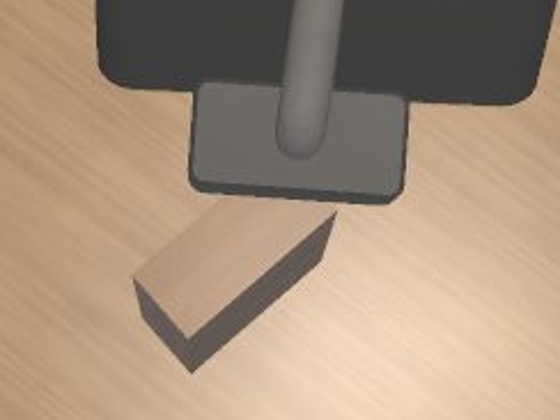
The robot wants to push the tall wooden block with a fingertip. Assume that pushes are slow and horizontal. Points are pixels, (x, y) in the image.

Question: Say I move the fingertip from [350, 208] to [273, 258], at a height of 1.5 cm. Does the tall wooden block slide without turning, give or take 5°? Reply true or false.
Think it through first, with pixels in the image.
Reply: In the image, it goes mostly left.
The center of mass is at [233, 267]. Projected to the push's height, it's at [232, 283].
The push's line passes through the center of mass.
Pushing left, through the center of mass, slides it with almost no turn.
Answer: true
